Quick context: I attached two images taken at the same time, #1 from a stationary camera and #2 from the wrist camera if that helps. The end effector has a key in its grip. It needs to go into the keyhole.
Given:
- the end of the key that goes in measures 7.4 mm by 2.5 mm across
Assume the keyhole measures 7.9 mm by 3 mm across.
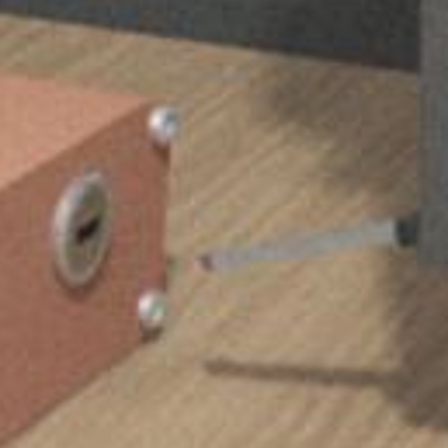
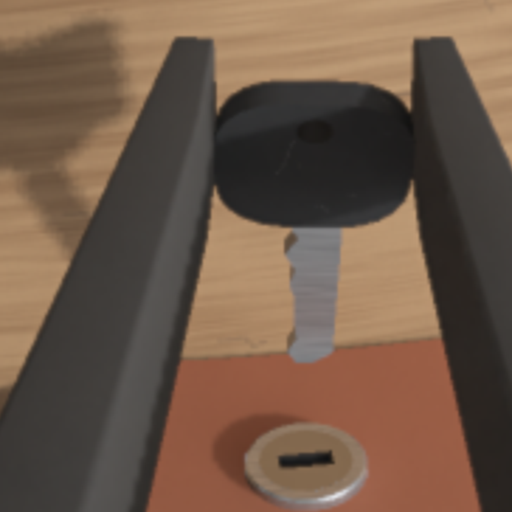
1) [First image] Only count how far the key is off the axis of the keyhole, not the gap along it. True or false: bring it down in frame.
False
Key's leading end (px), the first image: (205, 261)
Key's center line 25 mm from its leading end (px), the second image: (309, 253)
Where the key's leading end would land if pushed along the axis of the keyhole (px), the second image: (306, 456)
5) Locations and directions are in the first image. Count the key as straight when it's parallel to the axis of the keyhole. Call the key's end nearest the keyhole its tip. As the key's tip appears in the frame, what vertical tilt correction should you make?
Tip tilted up
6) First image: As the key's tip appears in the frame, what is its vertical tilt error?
Tip tilted down
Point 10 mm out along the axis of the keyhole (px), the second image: (304, 410)
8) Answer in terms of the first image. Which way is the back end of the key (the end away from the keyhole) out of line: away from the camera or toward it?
Toward it
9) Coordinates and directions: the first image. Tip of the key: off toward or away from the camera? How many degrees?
Away, 8°
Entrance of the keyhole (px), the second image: (305, 460)
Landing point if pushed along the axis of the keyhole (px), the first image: (87, 236)
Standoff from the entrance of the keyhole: 19.6 mm
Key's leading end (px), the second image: (304, 355)
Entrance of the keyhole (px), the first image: (87, 231)
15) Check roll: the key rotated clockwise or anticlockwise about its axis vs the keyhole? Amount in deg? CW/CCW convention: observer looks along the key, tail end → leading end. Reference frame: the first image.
7° clockwise
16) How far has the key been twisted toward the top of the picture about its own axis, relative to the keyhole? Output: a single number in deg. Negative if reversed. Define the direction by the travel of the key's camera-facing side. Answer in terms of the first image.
7
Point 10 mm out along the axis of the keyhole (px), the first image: (147, 243)
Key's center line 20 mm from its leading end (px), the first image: (327, 241)
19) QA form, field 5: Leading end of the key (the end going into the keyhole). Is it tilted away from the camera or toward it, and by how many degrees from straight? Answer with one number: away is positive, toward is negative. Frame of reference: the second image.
21°
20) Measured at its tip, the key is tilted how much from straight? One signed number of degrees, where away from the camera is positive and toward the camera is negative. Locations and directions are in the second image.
+21°
